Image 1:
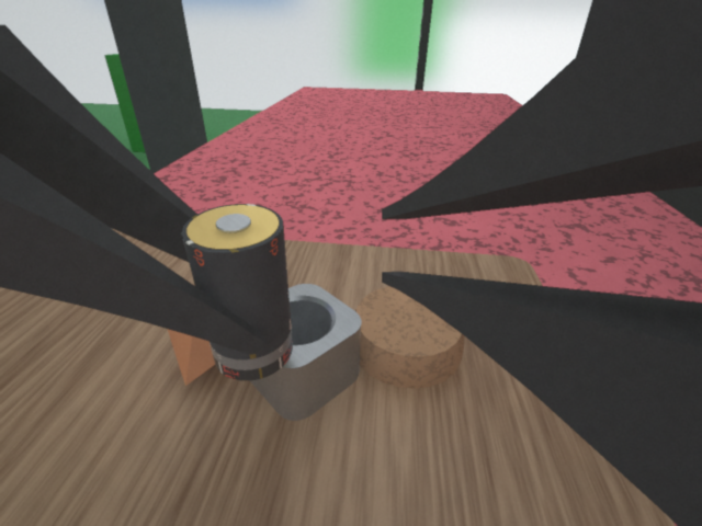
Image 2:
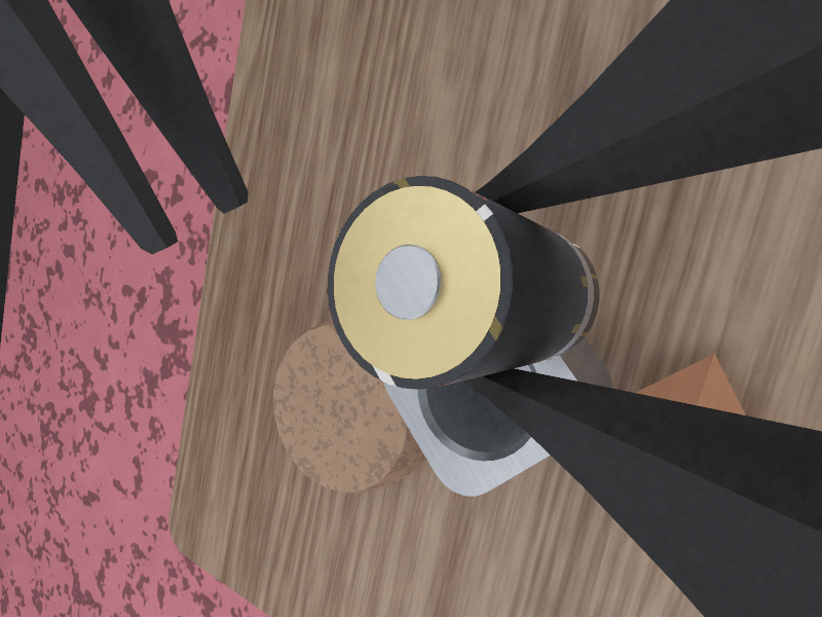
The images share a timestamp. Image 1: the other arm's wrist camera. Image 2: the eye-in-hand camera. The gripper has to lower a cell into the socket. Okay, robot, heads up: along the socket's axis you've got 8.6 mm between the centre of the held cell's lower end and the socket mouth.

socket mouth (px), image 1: (298, 318)
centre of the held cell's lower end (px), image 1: (254, 349)
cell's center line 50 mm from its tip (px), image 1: (238, 252)
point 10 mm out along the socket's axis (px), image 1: (297, 302)
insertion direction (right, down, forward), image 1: [-0.01, 0.85, 0.53]
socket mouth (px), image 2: (476, 394)
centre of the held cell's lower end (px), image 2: (531, 295)
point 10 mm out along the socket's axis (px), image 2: (461, 400)
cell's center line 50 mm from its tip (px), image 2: (441, 285)
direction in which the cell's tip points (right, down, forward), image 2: [0.50, 0.01, 0.87]
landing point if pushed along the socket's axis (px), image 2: (541, 295)
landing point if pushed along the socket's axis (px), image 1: (256, 363)
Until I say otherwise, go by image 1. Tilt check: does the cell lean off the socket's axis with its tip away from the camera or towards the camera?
away
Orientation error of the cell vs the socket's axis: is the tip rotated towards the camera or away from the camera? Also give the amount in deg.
away, 2.5°
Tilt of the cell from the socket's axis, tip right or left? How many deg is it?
left, 0.3°
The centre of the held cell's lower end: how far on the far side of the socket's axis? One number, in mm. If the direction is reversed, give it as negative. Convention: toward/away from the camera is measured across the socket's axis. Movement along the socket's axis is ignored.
-26
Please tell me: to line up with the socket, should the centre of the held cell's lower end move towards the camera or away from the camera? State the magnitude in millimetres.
away, 26 mm
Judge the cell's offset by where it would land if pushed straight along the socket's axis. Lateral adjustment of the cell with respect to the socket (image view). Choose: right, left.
Right
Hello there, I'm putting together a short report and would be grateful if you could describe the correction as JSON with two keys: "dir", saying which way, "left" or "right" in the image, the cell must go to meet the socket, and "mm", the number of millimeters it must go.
{"dir": "right", "mm": 22}
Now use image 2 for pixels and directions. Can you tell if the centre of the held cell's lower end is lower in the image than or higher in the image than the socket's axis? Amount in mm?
higher, 21 mm
